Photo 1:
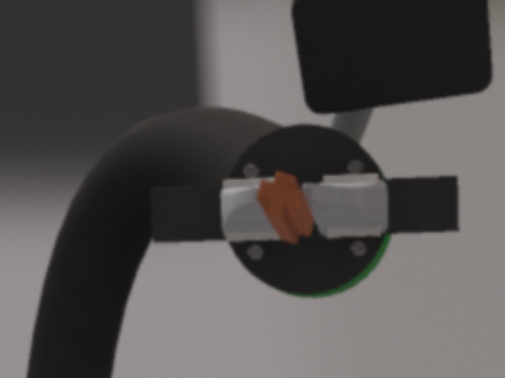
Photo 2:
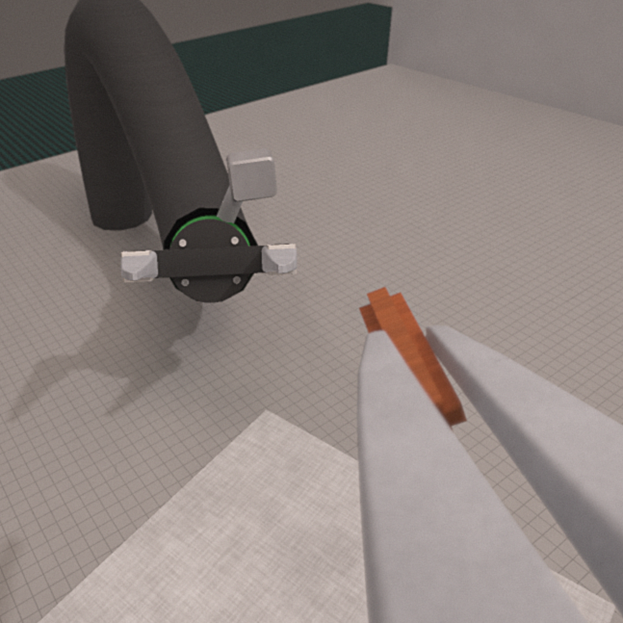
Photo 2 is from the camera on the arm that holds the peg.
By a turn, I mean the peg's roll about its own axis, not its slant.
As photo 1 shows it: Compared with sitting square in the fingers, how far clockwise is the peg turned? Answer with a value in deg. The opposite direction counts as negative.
19
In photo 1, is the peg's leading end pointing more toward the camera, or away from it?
Toward
